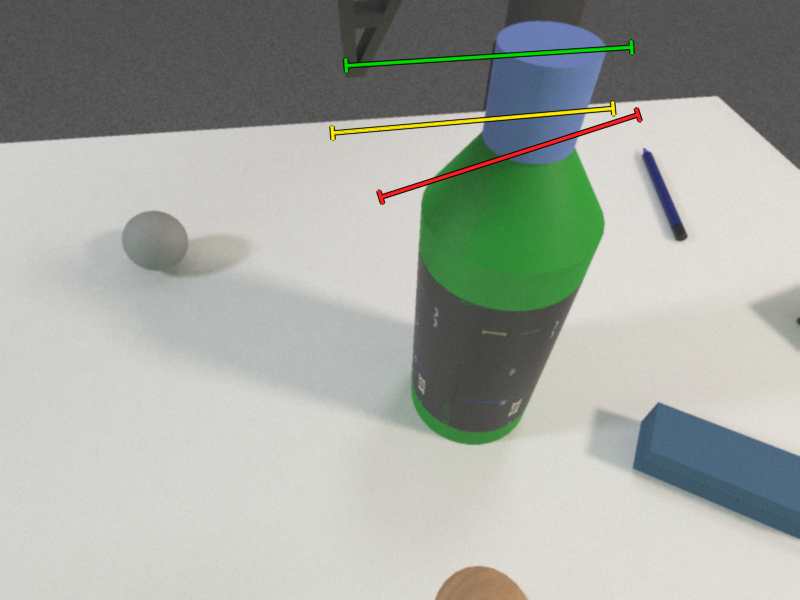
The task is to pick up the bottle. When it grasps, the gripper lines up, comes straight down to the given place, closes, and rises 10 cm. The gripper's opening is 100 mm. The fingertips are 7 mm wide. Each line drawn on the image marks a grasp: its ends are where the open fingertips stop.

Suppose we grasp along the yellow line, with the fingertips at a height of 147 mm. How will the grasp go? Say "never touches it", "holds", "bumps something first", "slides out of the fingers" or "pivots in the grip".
never touches it
